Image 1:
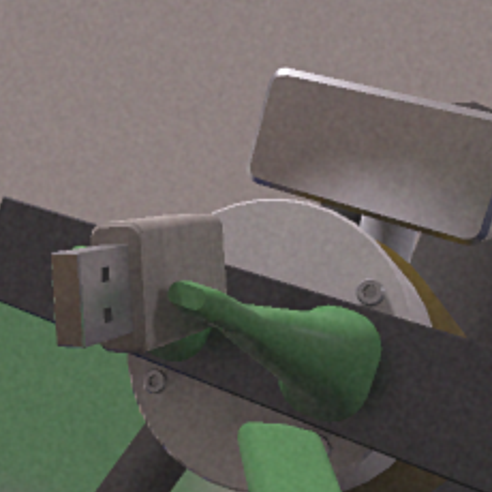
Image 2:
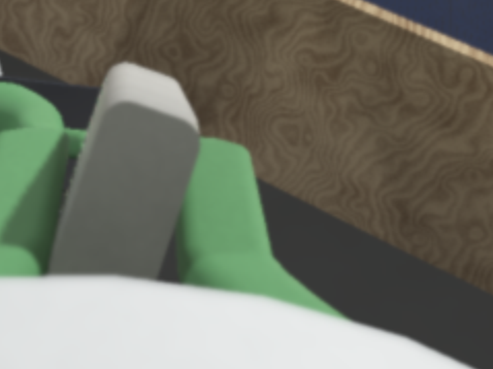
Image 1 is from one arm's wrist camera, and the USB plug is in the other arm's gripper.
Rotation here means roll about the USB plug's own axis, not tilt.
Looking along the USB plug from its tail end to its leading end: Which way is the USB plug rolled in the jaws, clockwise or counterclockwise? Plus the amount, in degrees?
Clockwise, 16°
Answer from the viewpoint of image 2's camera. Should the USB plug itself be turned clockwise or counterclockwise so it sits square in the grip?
Counterclockwise
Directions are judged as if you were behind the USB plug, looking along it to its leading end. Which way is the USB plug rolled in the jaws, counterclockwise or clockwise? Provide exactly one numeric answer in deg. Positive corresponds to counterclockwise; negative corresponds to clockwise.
-16
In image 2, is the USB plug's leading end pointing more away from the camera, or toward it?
Away
